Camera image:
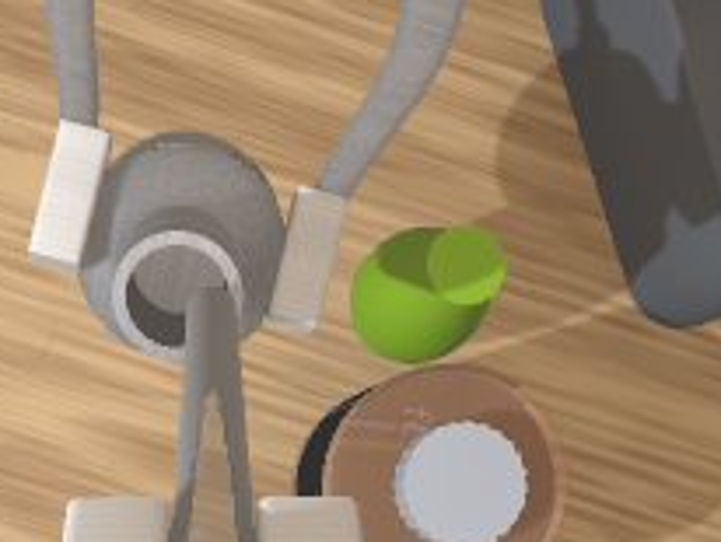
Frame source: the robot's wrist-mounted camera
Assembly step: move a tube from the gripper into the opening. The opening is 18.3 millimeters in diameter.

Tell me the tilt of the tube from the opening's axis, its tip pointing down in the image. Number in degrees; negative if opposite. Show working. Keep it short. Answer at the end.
Tip at [211, 310]
50 mm back along its center line: [212, 381]
If it were straight, that would be at [212, 381]
The difference has a component of 0.0 px down in the image
At about 6.76 px/mm, that's 0.0 / 6.76 = 0.0 mm
Its tail end leans asin(0.0 / 50) = 0° that way
Final answer: 0
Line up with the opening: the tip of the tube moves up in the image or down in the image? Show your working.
Tip at [211, 310], opening at [177, 297]
Gap along the axis ≈ 2.1 mm
Pushed straight in, it lands at [211, 308]
Its miss has a component of 11.8 px down in the image
Scale that way ≈ 5.65 px/mm
Offset = 11.8 / 5.65 = 2.1 mm
Final answer: up
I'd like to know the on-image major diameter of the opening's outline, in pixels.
104 px
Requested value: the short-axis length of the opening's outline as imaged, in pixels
102 px
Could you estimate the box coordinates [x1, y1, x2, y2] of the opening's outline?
[125, 245, 229, 347]
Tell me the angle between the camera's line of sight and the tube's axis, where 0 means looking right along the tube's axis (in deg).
12 degrees
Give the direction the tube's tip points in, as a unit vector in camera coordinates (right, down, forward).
[-0.03, -0.35, 0.94]
